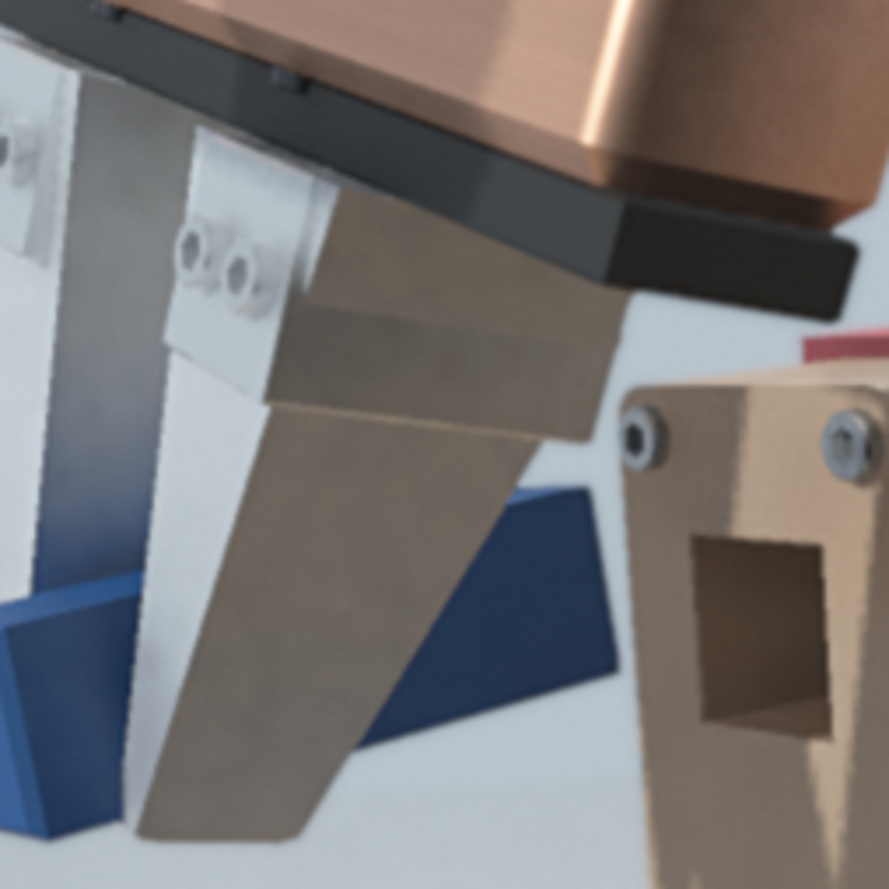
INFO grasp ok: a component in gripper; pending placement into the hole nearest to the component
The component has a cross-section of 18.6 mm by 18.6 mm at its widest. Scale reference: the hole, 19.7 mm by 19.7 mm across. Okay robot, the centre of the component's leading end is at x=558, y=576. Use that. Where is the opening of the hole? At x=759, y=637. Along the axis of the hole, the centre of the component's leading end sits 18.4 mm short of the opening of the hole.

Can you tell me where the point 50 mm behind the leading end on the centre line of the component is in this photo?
x=107, y=696
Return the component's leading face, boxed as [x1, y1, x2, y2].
[497, 493, 621, 660]
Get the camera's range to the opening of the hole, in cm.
26.0 cm
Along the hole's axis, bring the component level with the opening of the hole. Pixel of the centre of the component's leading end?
x=702, y=551
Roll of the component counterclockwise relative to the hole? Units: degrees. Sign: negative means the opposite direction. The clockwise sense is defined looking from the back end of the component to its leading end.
3
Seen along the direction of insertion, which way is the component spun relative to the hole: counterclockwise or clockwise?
It's spun counterclockwise.
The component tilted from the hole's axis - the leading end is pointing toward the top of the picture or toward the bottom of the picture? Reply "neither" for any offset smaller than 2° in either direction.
up
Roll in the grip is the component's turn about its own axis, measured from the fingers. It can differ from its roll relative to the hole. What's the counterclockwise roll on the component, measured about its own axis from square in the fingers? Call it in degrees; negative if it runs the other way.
18
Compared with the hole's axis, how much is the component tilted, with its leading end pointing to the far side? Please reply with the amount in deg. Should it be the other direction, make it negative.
-1
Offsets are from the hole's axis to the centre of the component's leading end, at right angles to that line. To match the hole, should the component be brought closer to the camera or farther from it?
Closer
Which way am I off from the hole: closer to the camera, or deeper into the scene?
Deeper into the scene.
